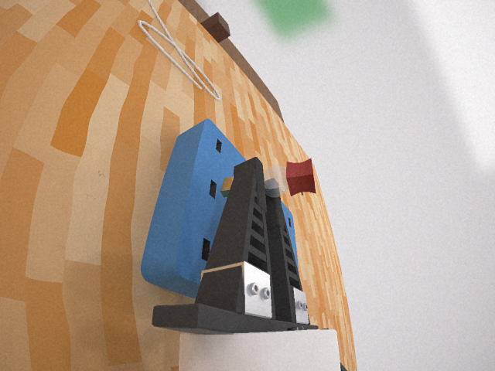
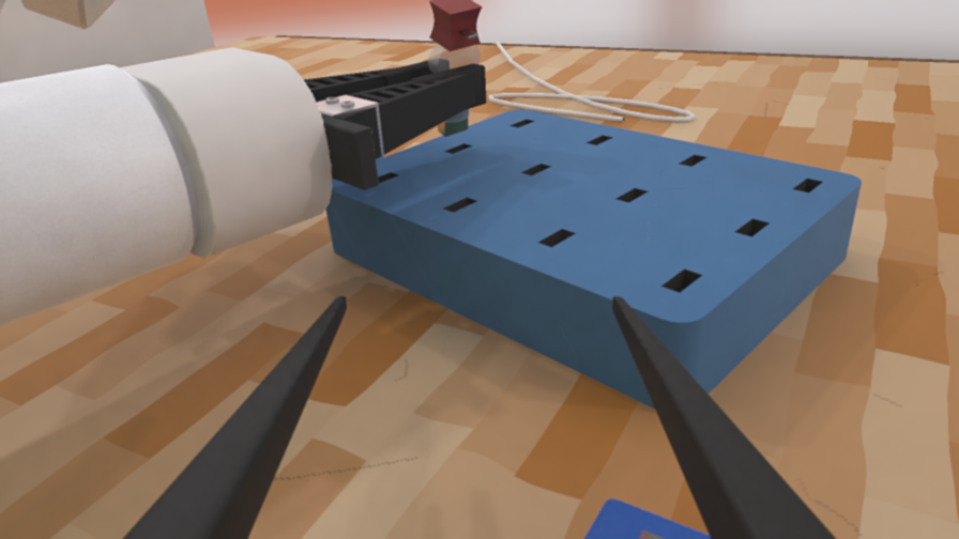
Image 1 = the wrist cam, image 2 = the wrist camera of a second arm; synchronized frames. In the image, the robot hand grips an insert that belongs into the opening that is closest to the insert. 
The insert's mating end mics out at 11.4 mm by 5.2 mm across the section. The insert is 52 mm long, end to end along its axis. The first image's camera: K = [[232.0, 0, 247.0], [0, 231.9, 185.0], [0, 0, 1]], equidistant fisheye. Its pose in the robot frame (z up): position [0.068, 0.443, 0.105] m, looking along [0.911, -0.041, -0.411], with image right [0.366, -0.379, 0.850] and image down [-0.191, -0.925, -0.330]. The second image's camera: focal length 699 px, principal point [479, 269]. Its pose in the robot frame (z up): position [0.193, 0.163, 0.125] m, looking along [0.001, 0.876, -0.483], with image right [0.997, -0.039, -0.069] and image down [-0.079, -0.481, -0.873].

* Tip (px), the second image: [452, 130]

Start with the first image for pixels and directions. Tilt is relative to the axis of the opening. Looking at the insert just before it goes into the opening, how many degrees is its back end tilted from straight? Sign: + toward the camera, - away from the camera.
-6°

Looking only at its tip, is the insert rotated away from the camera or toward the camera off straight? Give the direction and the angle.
Toward the camera, 6°
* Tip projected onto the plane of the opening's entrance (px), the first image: [212, 192]

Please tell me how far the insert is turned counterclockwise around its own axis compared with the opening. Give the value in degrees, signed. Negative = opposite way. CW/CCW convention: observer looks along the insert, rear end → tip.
-10

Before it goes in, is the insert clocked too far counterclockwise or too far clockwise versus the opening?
clockwise
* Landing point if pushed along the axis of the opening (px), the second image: [454, 150]
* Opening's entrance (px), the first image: [213, 189]
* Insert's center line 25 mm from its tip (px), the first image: [264, 182]

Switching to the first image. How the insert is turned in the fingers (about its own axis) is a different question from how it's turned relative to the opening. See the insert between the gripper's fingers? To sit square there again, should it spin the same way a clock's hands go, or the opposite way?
It should spin the opposite way to a clock's hands, by 10°.
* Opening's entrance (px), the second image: [458, 148]
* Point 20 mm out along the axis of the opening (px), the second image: [454, 101]
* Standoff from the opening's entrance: 8.3 mm

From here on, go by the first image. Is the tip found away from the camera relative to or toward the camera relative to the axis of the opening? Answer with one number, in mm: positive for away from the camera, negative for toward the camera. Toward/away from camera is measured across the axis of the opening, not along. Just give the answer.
-1.6

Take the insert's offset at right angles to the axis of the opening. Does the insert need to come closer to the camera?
No.
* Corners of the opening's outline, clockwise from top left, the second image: [443, 151], [463, 143], [473, 145], [452, 154]
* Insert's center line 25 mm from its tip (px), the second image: [454, 74]
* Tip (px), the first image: [223, 187]

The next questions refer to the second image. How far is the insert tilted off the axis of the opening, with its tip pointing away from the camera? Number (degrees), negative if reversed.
14

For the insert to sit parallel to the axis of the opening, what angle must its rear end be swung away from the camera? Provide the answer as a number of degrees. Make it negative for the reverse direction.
14

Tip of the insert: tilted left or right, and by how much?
Left by 6°

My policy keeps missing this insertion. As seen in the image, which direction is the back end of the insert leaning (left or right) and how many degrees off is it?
Right, 6 degrees
